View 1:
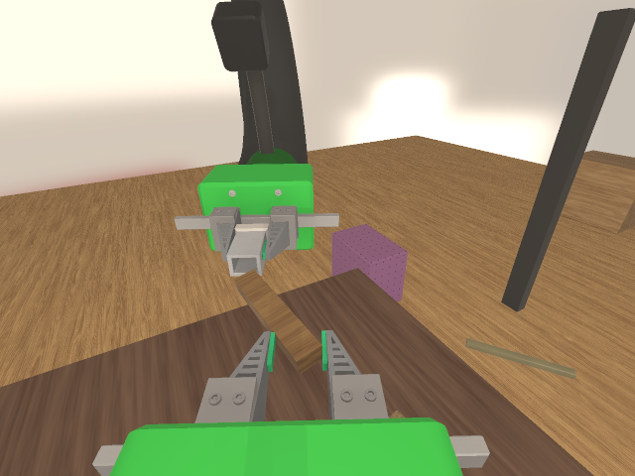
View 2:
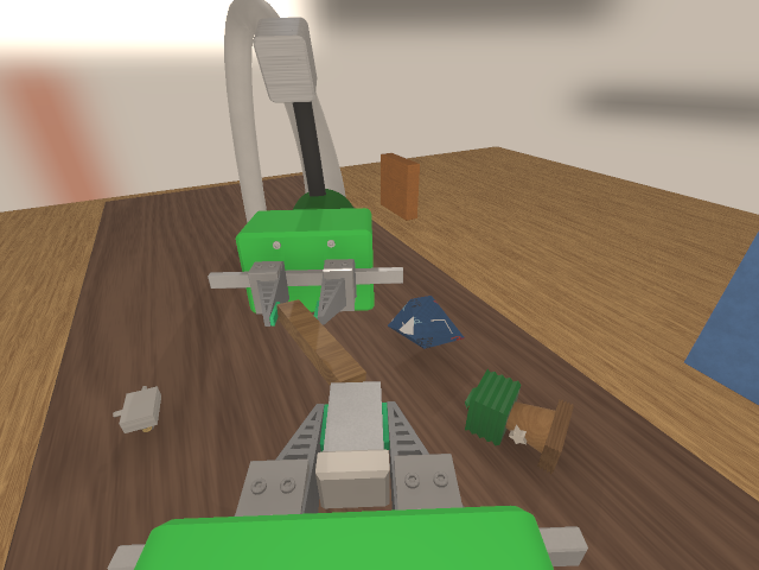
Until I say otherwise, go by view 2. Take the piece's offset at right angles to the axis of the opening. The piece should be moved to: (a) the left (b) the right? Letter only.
b

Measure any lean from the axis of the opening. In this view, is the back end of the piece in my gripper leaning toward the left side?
Yes

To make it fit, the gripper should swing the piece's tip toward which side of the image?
Left

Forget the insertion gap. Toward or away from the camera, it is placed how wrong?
Too far away from the camera

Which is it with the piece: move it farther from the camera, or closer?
Move it closer to the camera, 3.7 mm.

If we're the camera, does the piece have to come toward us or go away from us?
toward us
